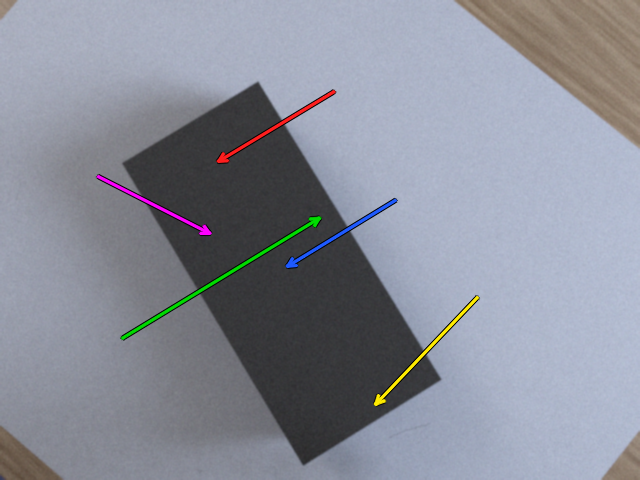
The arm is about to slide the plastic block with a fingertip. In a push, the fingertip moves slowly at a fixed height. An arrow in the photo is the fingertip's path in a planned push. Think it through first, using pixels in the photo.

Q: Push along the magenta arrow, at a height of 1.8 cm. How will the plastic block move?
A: Center of mass: [283, 269]
Path: [98, 176] to [209, 233]
The line of the push goes through the center of mass.
The fingertip meets that side 58° from head-on, so it slides along it, and the force ends up left of the center of mass.
That turns it clockwise.
Answer: It slides, and turns clockwise by about 15° (seen from above).
